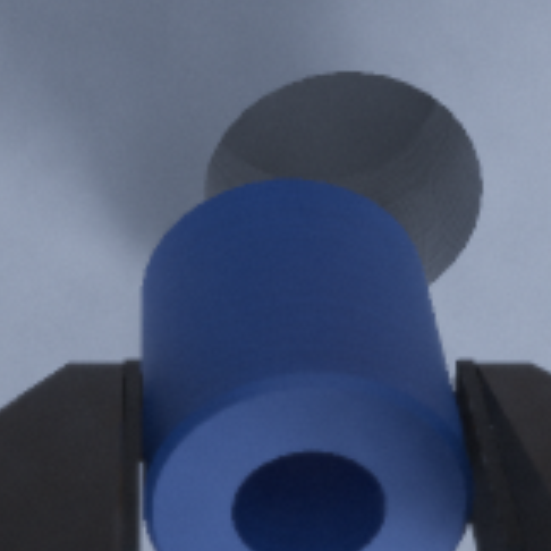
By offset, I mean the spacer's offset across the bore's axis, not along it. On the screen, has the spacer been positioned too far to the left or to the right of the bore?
It has been positioned too far to the left.

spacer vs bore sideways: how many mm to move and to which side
6.5 mm, right

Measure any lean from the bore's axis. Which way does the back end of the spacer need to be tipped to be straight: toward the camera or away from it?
The back end needs to be tipped toward the camera.

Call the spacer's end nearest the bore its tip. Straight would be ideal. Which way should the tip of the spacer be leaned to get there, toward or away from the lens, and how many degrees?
Away from the lens, 3°

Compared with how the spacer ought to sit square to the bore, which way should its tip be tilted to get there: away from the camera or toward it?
Away from the camera

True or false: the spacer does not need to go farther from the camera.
True

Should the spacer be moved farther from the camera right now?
No

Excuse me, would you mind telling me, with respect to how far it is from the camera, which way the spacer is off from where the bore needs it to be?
Too far from the camera
